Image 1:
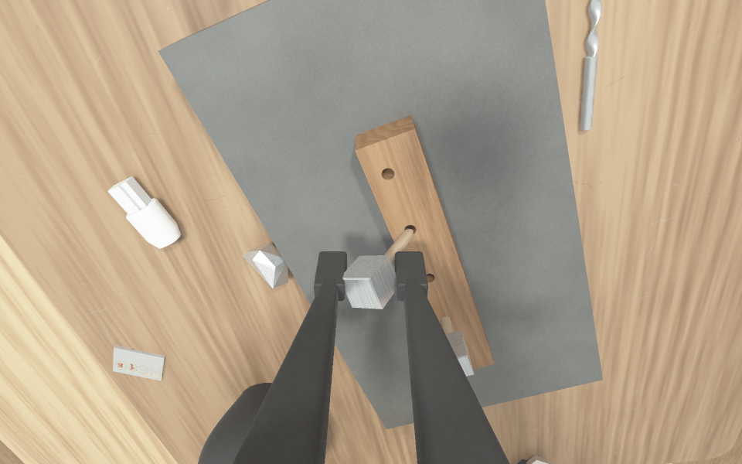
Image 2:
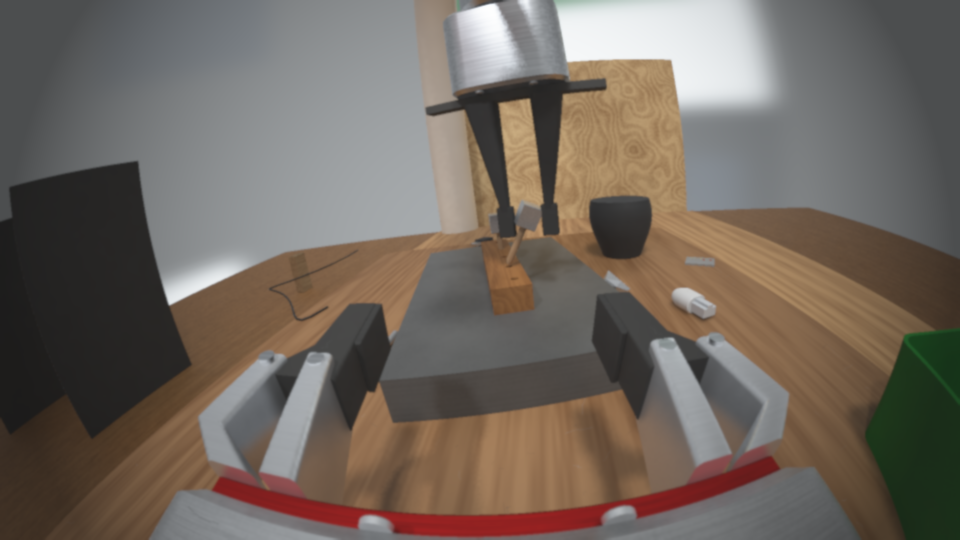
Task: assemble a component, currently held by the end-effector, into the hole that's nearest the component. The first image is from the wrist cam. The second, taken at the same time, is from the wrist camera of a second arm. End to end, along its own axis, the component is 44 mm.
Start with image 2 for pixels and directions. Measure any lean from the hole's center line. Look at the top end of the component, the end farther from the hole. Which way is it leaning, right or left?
Right

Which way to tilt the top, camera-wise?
Away from the camera.
